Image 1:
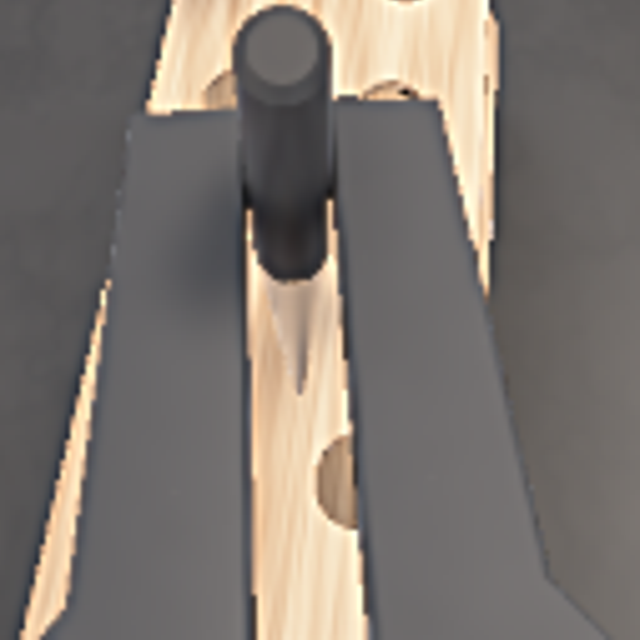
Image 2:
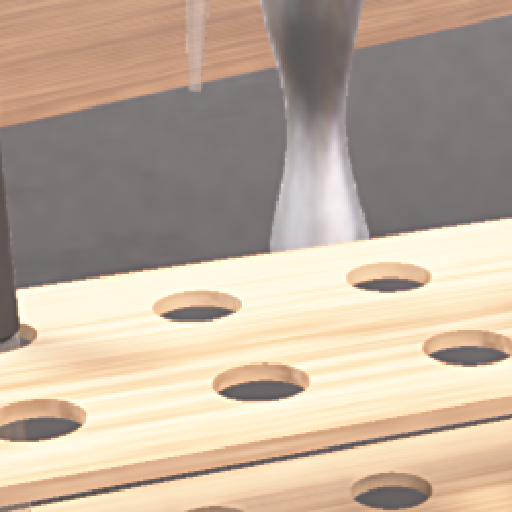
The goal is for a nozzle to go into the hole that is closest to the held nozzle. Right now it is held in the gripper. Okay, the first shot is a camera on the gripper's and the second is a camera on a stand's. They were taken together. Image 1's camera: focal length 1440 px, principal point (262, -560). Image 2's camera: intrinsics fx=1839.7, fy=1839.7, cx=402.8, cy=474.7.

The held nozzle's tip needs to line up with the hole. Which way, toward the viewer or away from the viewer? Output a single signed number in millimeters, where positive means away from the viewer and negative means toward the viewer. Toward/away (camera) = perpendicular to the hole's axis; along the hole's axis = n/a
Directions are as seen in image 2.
3.8
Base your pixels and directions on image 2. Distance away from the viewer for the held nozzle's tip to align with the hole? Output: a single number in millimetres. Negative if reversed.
3.8
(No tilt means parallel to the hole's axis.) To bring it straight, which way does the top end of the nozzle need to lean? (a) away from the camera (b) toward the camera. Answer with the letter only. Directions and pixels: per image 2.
b
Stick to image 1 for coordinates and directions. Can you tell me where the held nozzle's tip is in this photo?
(298, 388)
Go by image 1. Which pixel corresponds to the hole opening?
(355, 480)
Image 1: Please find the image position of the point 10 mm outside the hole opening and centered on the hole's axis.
(347, 447)
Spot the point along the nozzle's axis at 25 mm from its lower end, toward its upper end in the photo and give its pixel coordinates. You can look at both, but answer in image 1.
(295, 326)
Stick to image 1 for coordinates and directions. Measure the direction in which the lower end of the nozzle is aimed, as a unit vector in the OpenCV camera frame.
[0.03, 0.71, 0.70]
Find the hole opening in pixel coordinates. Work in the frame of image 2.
(196, 306)
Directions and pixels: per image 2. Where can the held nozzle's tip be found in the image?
(194, 91)
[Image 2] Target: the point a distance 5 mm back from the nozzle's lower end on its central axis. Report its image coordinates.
(196, 42)
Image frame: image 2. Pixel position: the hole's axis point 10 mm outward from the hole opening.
(191, 221)
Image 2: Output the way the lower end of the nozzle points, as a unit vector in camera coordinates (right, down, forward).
[-0.07, 0.95, 0.29]
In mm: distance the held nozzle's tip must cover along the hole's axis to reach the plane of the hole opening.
25.5 mm
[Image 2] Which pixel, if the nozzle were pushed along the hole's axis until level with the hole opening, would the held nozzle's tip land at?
(208, 318)
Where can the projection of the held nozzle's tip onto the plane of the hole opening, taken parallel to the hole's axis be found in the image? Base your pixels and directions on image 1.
(322, 477)
